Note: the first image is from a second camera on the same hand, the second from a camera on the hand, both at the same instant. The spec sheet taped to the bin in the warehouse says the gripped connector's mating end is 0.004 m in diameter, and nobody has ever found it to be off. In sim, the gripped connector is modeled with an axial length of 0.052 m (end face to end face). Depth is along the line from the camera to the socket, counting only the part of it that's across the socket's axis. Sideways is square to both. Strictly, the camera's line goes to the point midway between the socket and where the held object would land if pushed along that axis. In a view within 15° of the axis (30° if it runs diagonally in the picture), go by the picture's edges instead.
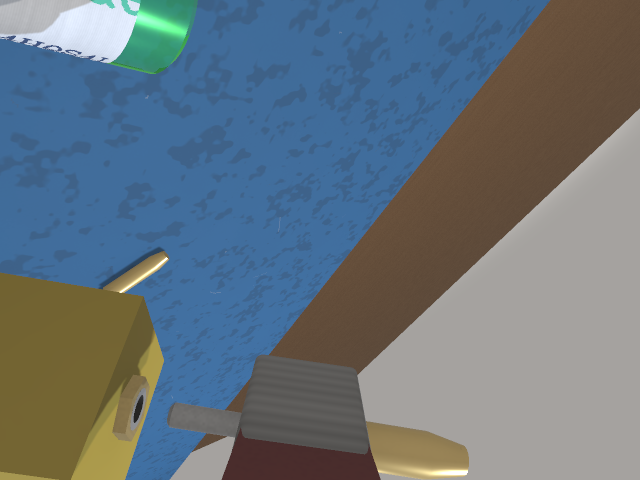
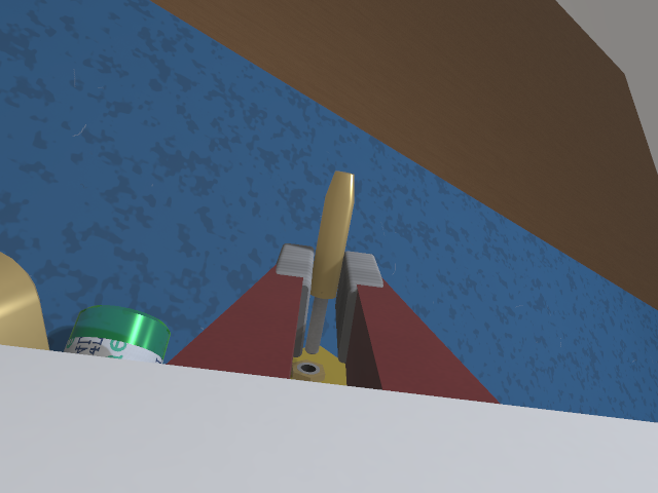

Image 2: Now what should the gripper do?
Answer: It's lined up and straight, so slide it straight in.
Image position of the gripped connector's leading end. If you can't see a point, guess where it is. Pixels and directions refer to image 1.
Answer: (169, 414)
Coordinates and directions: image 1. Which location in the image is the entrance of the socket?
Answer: (138, 408)
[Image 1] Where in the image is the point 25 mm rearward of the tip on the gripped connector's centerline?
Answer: (313, 437)
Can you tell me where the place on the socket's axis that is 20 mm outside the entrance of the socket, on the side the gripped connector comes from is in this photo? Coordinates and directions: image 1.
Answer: (255, 426)
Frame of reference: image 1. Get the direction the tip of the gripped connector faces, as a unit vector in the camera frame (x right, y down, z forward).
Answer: [-0.98, -0.19, -0.08]
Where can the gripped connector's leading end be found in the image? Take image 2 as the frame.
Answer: (311, 352)
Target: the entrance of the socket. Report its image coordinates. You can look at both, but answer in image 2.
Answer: (308, 368)
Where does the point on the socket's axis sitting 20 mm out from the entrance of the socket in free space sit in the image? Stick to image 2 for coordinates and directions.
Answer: (318, 304)
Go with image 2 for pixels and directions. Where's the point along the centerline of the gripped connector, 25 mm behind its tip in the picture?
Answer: (326, 270)
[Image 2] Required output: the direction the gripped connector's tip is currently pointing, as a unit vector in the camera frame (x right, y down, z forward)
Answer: [-0.18, 0.96, 0.22]
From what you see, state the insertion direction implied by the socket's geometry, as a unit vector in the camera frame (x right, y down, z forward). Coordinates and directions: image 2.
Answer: [-0.16, 0.96, 0.23]
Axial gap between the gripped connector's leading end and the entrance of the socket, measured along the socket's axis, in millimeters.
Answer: 5 mm
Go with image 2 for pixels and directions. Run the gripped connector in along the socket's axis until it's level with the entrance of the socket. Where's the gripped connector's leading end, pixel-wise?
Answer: (308, 368)
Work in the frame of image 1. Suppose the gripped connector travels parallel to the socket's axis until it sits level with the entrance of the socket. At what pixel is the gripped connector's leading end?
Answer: (138, 409)
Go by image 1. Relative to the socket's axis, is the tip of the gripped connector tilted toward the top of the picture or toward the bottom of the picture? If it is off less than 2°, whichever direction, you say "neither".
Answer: neither
